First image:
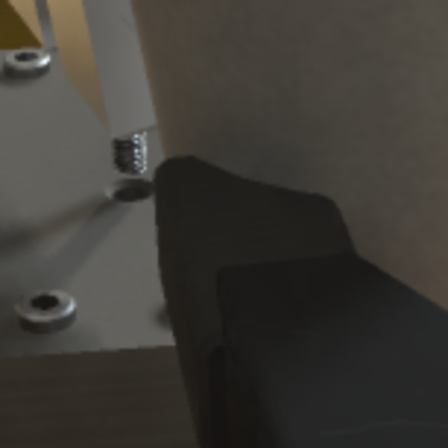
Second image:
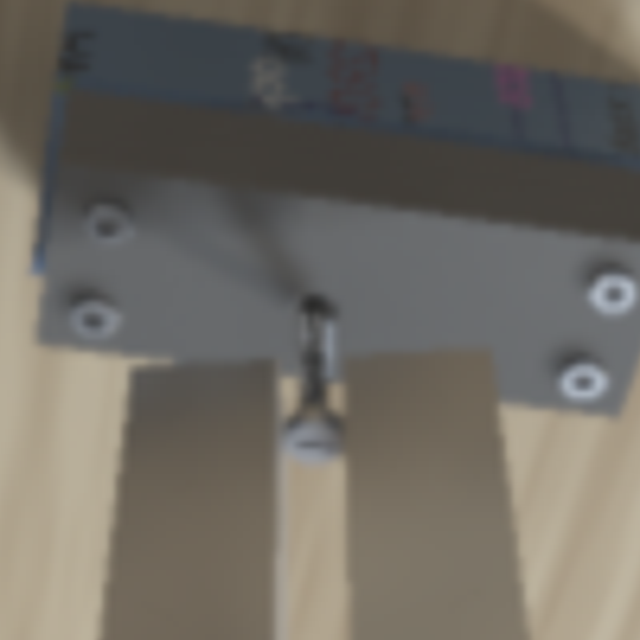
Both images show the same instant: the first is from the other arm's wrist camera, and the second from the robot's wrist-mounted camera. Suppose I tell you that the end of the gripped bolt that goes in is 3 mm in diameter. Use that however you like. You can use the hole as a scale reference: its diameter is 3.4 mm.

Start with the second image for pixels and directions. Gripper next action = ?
It's lined up and straight, so slide it straight in.
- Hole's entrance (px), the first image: (130, 189)
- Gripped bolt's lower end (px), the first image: (129, 168)
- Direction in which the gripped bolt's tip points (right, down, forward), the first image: [0.04, 0.92, 0.39]
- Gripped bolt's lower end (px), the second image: (313, 326)
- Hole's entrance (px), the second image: (314, 311)
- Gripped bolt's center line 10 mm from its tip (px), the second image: (314, 396)
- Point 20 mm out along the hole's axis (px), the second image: (316, 456)
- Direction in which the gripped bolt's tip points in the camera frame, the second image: [-0.04, -0.63, 0.77]
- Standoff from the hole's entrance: 2 mm
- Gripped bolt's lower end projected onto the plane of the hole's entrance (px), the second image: (313, 312)
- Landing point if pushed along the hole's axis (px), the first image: (130, 190)
